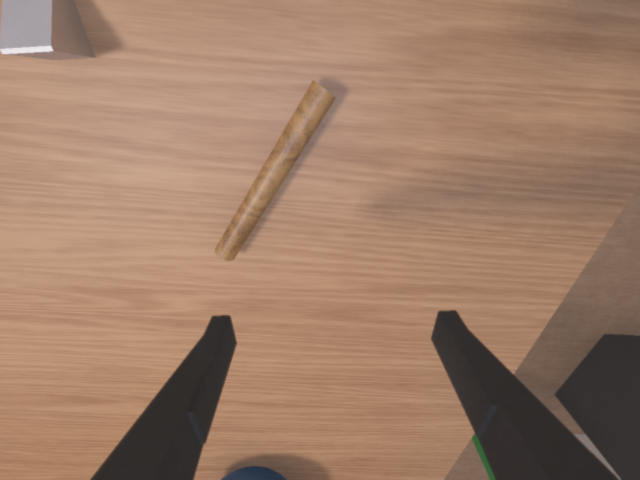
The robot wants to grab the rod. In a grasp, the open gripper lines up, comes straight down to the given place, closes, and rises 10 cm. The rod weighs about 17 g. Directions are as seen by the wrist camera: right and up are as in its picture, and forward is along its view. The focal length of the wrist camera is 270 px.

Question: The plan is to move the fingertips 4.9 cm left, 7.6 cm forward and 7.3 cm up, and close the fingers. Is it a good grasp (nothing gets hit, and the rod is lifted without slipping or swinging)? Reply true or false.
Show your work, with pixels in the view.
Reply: Open fingertips: (198, 188) and (316, 185)
Their height above the table: 0.5 cm
Way in: clear.
The fingers overlap it by 1.1 cm from their tips.
Width at the pads: 2.8 cm
Once gripped, the pads press on it head-on.
Weight: about 17 g
Center of mass: (267, 183), 0.5 cm horizontally from the middle of where it's gripped
The pads can hold that.
Answer: true
